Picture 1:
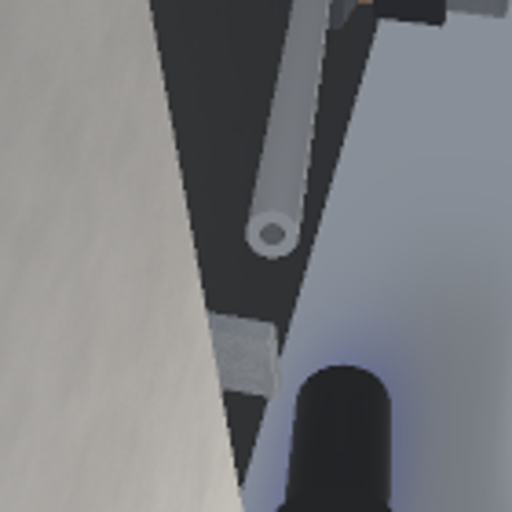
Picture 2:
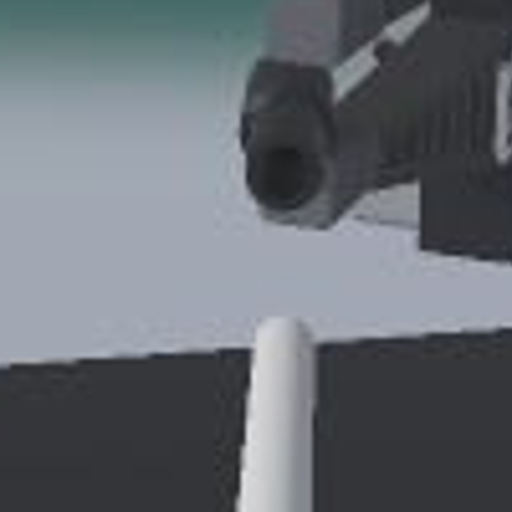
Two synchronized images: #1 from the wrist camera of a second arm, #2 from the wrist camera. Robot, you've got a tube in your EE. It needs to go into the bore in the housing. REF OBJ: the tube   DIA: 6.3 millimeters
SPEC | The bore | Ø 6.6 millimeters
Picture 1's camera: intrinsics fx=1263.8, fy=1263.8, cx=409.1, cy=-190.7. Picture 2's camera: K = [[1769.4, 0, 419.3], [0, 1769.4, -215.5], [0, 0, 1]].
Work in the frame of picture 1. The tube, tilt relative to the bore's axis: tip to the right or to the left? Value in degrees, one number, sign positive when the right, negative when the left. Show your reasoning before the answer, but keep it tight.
Tip at [272, 234]
50 mm back along its center line: [303, 53]
If it were straight, that would be at [303, 53]
The difference has a component of 0.0 px to the right
At about 6.36 px/mm, that's 0.0 / 6.36 = 0.0 mm
Its rear end leans asin(0.0 / 50) = 0° that way
Answer: 0
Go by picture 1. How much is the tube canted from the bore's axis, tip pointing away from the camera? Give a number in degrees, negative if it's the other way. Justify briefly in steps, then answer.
Tip at [272, 234]
50 mm back along its center line: [303, 53]
If it were straight, that would be at [303, 53]
The difference has a component of 0.0 px nearer to the camera
At about 5.86 px/mm, that's 0.0 / 5.86 = 0.0 mm
Its rear end leans asin(0.0 / 50) = 0° that way
Answer: 0
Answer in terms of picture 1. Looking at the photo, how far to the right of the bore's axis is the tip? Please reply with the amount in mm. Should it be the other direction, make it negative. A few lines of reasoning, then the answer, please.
Tip at [272, 234], bore at [343, 405]
Gap along the axis ≈ 27.4 mm
Pushed straight in, it lands at [245, 393]
Its miss has a component of 98.5 px to the left
Scale that way ≈ 10.19 px/mm
Offset = 98.5 / 10.19 = 9.7 mm
Answer: -9.7
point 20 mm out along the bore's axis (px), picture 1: [350, 282]
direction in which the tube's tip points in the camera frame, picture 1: [0.01, 0.24, -0.97]
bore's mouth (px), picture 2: [284, 173]
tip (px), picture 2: [284, 344]
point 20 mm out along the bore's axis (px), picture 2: [280, 230]
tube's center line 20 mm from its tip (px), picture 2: [279, 431]
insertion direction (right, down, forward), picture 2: [-0.05, -0.09, 0.99]
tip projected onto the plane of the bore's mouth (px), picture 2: [289, 251]
